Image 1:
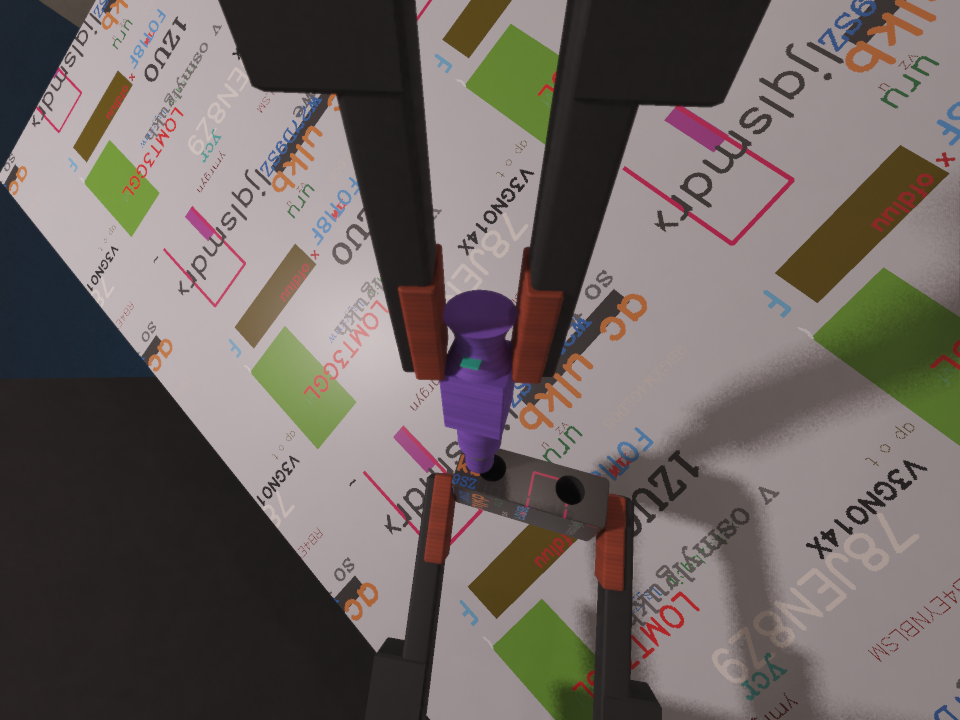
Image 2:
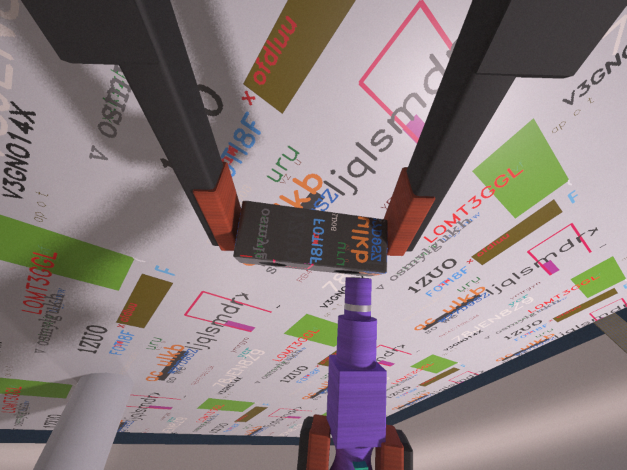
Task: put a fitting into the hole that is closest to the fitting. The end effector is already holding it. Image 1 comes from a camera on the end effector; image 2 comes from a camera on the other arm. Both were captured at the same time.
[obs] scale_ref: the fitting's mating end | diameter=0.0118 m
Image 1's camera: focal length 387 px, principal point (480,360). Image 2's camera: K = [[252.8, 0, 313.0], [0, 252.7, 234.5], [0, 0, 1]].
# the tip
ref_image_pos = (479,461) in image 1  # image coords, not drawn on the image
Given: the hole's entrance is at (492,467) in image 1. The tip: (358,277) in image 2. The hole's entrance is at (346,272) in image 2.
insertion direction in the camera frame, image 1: [-0.02, 0.59, 0.81]
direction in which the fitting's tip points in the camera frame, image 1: [0.00, 0.68, 0.73]
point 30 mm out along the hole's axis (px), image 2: (342,342)
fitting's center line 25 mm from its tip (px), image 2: (356,334)
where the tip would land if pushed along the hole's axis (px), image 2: (358,273)
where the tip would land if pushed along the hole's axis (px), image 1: (479,462)

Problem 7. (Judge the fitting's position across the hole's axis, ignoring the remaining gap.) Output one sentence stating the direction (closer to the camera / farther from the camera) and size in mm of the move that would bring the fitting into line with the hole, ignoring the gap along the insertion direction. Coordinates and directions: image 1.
Move it 1.5 mm closer to the camera.

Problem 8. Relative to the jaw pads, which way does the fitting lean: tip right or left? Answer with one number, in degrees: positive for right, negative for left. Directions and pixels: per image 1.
1

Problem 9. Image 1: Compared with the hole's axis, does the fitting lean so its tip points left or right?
right

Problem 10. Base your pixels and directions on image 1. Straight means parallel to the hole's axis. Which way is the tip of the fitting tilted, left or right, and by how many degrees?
Right, 2 degrees

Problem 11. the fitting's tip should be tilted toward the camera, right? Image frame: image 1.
no

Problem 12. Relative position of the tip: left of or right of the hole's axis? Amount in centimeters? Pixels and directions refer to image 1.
0.55 cm left

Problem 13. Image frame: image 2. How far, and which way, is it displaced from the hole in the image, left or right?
5.3 mm right

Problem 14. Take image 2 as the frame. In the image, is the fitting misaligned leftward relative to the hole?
No
